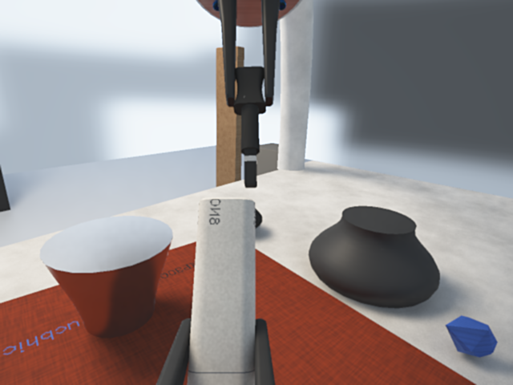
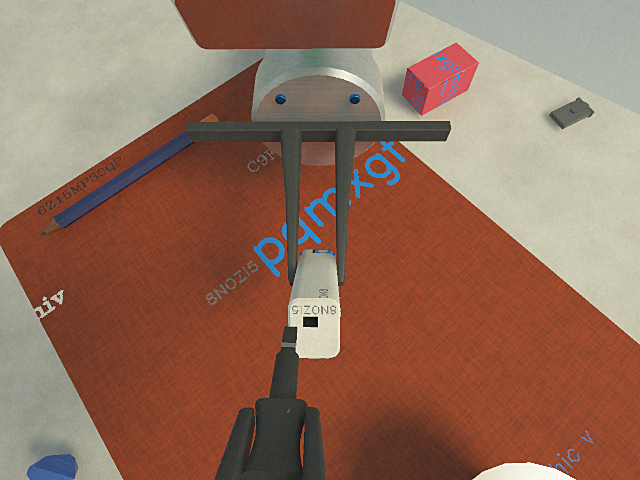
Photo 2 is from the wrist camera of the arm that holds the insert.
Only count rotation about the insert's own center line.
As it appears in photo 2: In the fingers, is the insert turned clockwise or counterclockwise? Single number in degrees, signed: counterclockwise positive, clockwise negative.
-3
